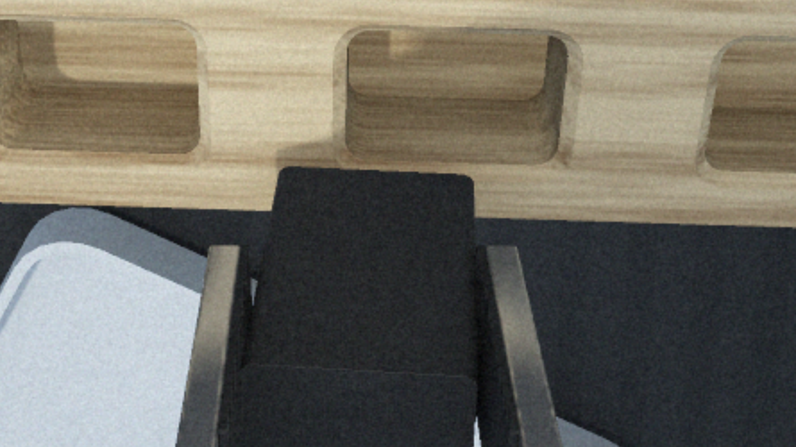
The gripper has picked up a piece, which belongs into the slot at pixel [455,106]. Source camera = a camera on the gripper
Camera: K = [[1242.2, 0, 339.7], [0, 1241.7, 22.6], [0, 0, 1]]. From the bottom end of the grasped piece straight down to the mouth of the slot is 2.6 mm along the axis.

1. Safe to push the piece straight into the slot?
No. Swing the piece's rear end 3 degrees to the right and 4 degrees nearer to the camera, pivoting on its leading end. Move the piece 12.9 mm to the right and 18.7 mm nearer to the camera. Then slide it straight in.

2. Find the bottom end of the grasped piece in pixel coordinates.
x=375, y=220

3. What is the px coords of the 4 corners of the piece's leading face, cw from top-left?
x=277, y=165, x=474, y=174, x=468, y=272, x=281, y=263

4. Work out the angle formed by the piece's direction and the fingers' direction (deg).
9

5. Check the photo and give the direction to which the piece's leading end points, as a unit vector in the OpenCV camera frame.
[0.08, -0.52, 0.85]

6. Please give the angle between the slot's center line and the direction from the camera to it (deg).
31

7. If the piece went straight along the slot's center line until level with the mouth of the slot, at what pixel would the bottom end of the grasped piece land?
x=375, y=210
